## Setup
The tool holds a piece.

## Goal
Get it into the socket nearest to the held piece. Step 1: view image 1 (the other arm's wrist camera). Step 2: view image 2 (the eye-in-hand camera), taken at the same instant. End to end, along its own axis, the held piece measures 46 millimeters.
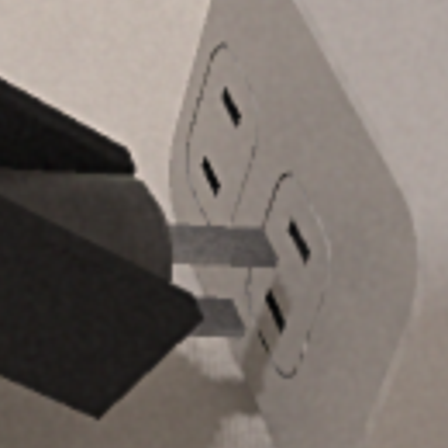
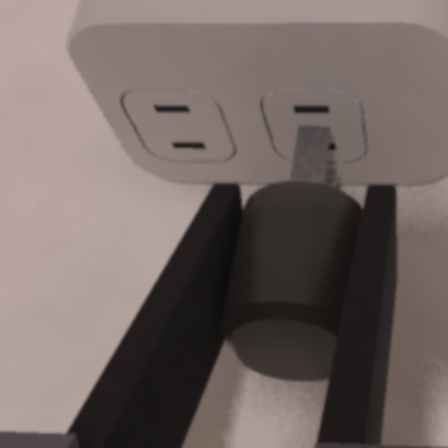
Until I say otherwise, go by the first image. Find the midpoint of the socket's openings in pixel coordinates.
(286, 276)

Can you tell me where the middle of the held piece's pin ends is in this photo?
(254, 283)

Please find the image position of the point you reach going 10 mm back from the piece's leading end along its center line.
(187, 281)

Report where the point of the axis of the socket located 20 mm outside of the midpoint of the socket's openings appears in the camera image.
(149, 283)

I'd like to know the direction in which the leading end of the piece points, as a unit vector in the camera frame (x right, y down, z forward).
[0.95, 0.02, 0.31]

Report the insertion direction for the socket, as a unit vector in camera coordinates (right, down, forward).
[0.97, -0.06, 0.24]

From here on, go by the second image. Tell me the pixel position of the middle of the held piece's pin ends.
(318, 148)

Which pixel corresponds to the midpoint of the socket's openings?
(315, 128)

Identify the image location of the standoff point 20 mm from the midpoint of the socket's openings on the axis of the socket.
(306, 211)

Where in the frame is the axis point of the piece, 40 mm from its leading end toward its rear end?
(294, 320)

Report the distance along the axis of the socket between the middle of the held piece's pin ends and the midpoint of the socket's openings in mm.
5.1 mm

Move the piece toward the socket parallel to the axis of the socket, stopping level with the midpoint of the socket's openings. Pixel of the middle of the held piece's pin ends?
(320, 128)

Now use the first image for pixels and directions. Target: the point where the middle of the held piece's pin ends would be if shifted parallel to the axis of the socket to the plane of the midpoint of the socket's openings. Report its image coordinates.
(289, 281)

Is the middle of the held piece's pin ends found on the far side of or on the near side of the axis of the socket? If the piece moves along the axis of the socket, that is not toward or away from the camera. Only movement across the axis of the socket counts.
Near side

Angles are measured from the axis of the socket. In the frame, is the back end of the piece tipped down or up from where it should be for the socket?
up
